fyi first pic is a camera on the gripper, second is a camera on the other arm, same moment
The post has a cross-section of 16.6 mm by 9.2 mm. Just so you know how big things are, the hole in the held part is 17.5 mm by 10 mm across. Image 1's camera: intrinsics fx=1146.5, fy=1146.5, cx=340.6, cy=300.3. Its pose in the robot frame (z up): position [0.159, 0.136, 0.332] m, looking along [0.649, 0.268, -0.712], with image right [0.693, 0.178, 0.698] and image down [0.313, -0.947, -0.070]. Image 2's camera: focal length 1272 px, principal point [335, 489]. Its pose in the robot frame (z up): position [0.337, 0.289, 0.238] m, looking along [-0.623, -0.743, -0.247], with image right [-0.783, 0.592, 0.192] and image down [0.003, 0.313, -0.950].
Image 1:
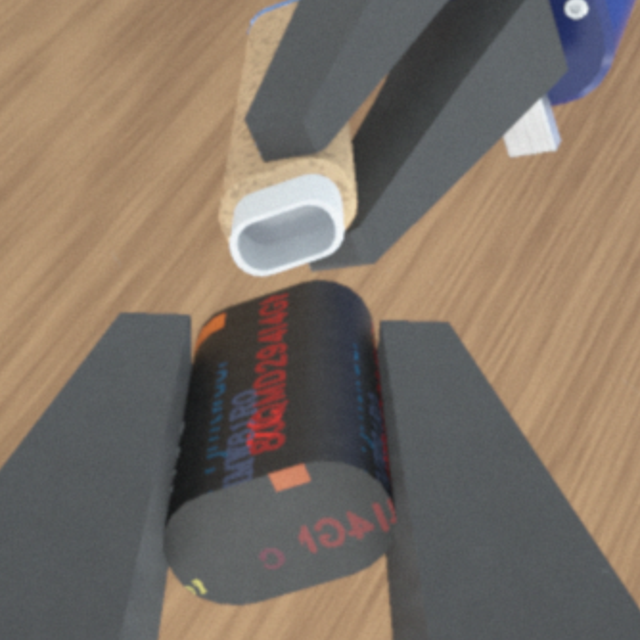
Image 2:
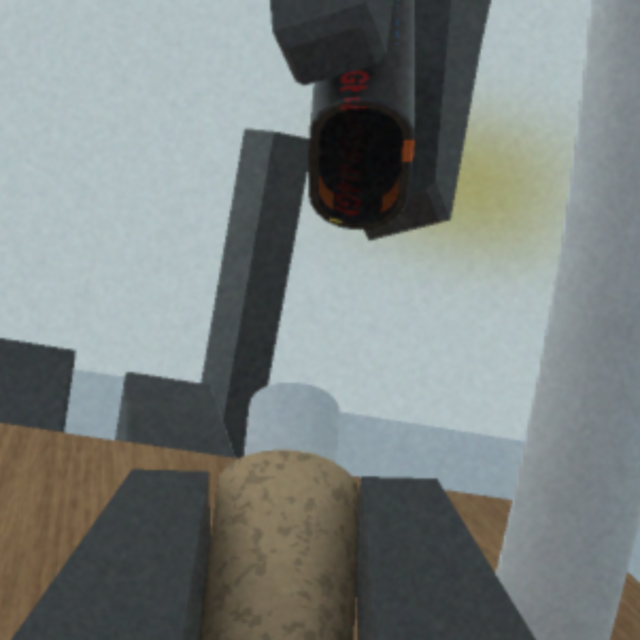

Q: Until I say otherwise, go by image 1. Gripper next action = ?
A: Move the held part 6.1 mm to the far side. Then push it straight on.

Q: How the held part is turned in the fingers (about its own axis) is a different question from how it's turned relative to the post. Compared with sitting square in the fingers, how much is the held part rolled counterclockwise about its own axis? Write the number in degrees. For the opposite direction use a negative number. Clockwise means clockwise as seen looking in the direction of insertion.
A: 22
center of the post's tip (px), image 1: [286, 238]
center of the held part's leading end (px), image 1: [285, 340]
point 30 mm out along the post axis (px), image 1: [283, 342]
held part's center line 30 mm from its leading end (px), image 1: [279, 511]
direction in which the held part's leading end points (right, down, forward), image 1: [-0.03, -0.47, 0.88]
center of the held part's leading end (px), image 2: [360, 168]
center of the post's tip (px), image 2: [294, 436]
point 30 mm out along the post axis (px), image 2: [309, 239]
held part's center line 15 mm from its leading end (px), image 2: [363, 93]
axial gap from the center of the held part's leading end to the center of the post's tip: 40.3 mm
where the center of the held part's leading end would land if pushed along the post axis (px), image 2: [348, 423]
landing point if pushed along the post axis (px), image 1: [289, 199]
